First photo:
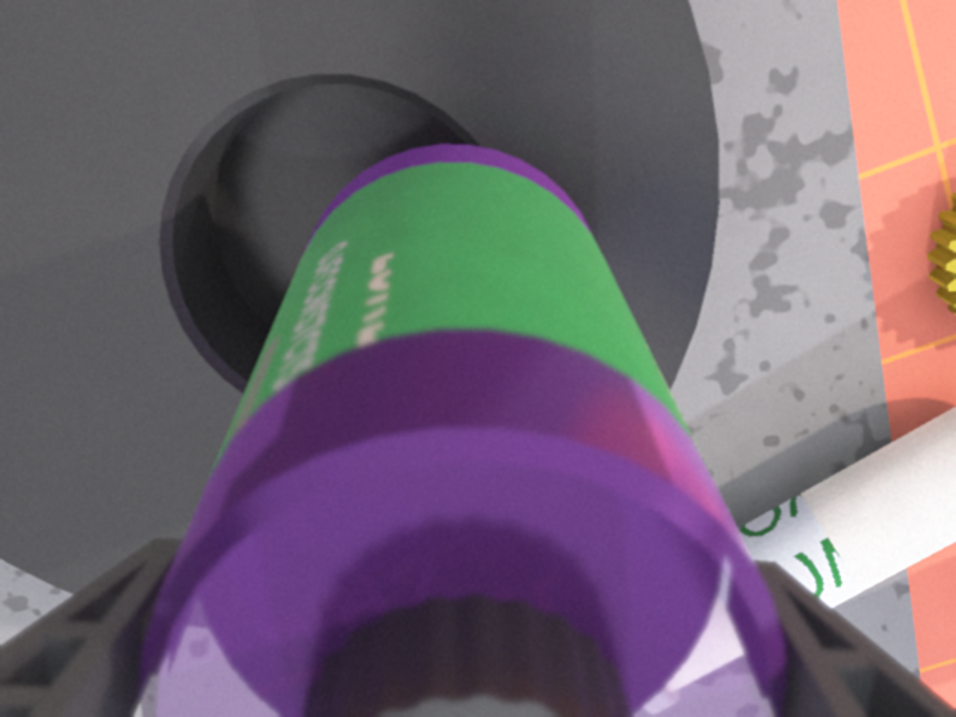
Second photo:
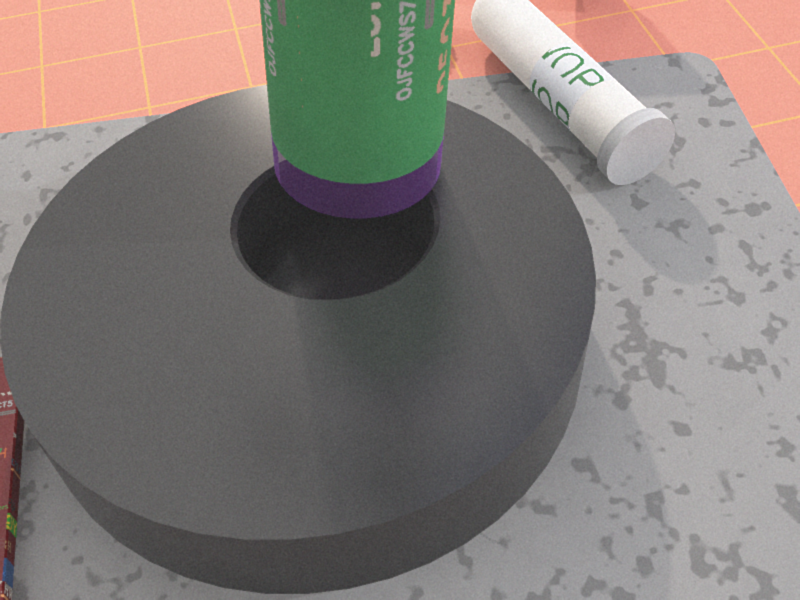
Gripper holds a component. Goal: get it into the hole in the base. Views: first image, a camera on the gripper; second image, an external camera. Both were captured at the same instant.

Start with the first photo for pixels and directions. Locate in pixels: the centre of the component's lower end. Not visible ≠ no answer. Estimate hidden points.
(452, 291)
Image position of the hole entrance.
(340, 260)
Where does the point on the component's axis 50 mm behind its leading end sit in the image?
(456, 402)
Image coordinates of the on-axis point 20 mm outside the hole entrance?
(324, 287)
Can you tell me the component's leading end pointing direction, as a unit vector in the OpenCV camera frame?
[-0.03, -0.40, 0.92]
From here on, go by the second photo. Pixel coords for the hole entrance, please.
(335, 218)
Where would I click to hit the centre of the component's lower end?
(357, 164)
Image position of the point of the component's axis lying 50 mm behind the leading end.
(357, 42)
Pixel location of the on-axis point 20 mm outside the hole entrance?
(329, 175)
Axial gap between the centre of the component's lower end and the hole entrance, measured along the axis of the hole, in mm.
4.4 mm
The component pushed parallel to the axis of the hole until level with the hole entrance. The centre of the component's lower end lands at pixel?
(358, 173)
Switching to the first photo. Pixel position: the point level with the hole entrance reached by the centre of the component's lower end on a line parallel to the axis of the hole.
(453, 285)
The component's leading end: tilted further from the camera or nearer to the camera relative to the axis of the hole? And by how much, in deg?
Nearer, 3°
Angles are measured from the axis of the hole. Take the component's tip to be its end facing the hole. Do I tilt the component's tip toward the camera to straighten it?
No.
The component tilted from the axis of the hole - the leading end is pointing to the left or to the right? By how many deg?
Left, 4°
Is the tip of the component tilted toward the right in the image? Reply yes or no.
no
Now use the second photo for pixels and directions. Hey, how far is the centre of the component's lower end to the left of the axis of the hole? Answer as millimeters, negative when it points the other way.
-10.0
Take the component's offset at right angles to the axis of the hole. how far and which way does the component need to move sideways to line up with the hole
10.0 mm left
